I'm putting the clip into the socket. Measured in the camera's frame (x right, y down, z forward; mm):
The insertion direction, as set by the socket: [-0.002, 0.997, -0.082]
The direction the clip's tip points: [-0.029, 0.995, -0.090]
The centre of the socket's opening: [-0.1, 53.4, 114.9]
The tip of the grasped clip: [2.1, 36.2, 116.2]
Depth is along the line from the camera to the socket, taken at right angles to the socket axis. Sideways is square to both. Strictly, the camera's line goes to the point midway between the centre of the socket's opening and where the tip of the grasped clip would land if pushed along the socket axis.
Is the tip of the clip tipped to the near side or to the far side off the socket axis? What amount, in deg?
0°
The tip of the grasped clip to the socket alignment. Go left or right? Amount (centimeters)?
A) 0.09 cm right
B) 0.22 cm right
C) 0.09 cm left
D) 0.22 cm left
D
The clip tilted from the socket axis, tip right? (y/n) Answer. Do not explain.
No
